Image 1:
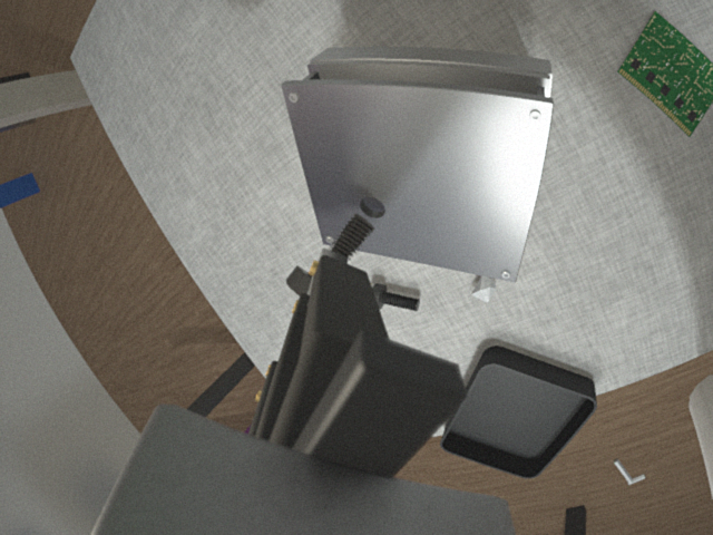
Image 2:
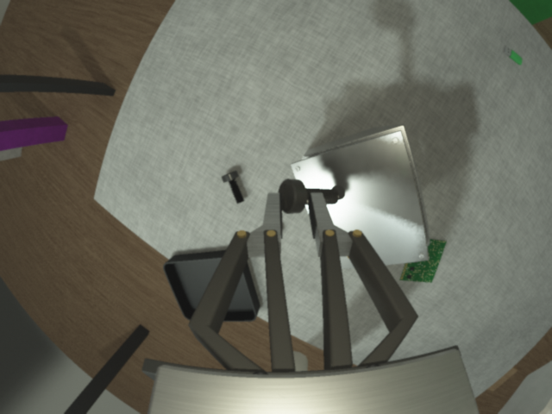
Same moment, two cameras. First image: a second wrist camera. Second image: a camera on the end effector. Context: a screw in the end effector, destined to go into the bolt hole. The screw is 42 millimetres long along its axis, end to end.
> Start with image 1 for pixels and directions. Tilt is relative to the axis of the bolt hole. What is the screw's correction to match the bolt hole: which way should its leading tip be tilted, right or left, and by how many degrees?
Left, 9 degrees
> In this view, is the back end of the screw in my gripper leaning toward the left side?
Yes
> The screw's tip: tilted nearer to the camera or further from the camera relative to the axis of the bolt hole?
Nearer
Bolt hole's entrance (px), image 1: (372, 207)
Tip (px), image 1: (364, 221)
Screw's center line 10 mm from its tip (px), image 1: (350, 239)
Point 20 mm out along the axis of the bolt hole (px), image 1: (355, 237)
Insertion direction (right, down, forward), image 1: [0.37, -0.72, 0.58]
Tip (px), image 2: (334, 196)
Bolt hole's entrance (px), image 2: (338, 192)
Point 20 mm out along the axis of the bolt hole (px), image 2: (329, 201)
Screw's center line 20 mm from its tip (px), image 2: (312, 196)
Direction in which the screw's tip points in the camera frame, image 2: [0.88, -0.02, 0.48]
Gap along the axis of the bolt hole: 0.0094 m
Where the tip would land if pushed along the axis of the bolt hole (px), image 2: (337, 192)
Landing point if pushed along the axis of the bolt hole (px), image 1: (372, 207)
